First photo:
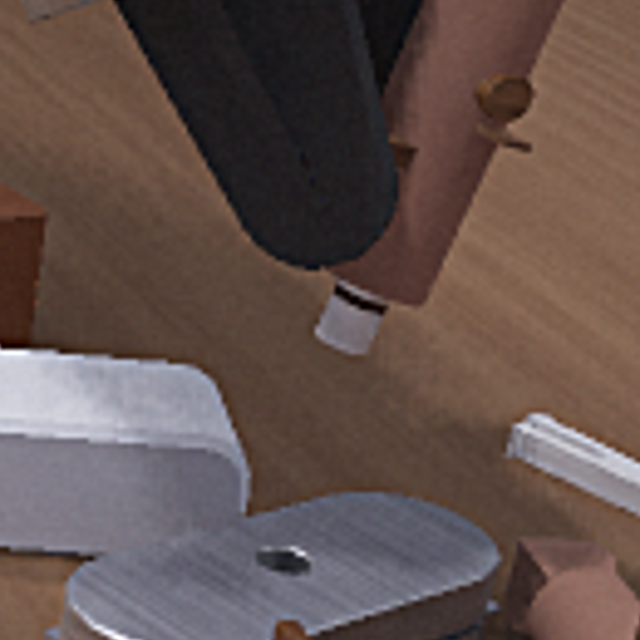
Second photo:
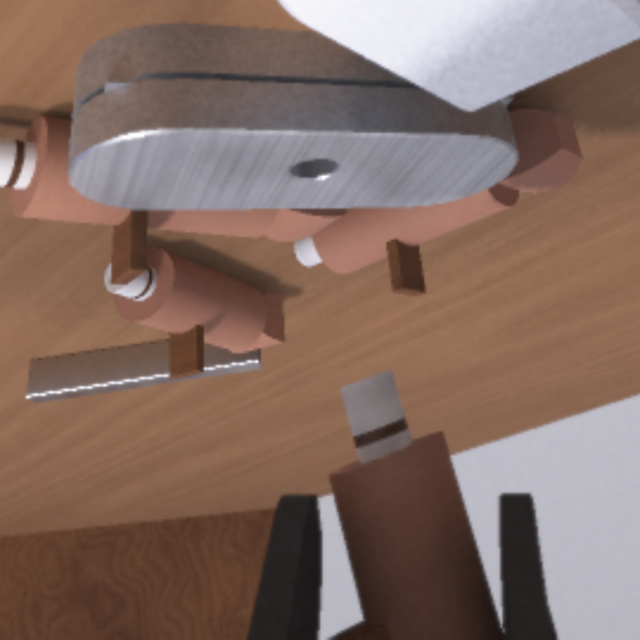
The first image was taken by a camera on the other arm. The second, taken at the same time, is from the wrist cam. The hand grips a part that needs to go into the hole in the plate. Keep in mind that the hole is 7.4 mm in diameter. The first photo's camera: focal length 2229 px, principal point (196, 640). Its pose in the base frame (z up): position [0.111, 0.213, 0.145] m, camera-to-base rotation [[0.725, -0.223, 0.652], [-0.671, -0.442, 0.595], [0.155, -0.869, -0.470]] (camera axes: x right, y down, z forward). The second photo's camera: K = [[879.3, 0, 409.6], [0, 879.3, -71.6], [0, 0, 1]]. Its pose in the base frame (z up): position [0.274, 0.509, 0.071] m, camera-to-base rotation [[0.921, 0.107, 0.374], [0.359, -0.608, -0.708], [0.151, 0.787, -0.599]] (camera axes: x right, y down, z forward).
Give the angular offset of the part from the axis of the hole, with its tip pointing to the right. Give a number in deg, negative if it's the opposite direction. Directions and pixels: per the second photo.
-10
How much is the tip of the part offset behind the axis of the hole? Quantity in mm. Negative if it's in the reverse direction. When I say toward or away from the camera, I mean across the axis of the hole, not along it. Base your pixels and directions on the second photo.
0.0
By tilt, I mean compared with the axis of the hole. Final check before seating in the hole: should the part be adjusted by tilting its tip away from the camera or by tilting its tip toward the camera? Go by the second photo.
It should be adjusted by tilting its tip 10° away from the camera.
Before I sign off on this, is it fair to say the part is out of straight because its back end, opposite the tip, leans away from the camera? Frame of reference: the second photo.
Yes
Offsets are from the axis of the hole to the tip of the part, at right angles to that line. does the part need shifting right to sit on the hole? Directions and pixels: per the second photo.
no
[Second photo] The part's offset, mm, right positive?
4.3 mm
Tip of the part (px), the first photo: (340, 343)
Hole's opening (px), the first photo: (285, 560)
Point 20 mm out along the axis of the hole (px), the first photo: (312, 422)
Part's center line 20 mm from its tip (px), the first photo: (405, 199)
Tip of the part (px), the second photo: (366, 378)
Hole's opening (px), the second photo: (314, 170)
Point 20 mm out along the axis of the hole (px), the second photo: (326, 306)
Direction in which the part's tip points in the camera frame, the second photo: [-0.31, -0.85, 0.43]
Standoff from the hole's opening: 29.8 mm
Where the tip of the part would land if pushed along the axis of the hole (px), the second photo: (342, 166)
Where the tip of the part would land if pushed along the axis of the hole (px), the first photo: (299, 549)
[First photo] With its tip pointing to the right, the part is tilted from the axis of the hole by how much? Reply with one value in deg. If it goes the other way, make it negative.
-13
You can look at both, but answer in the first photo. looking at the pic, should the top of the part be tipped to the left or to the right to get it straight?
left
